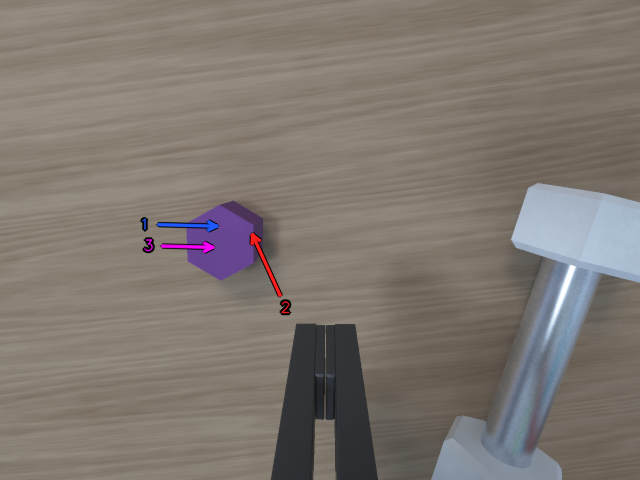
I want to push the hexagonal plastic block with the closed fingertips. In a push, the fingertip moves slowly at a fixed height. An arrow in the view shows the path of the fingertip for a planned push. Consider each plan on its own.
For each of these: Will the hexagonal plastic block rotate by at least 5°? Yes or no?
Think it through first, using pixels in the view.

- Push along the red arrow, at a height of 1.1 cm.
Center of mass: (227, 238)
Path: (280, 295) to (252, 234)
Looking along the push, its line passes 1.2 cm right of the center of mass.
Pushing on the right turns it counterclockwise.
Answer: Yes

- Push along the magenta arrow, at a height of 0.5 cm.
Center of mass: (227, 238)
Path: (162, 246) to (212, 247)
Looking along the push, its line passes 0.7 cm right of the center of mass.
Pushing on the right turns it counterclockwise.
Answer: Yes
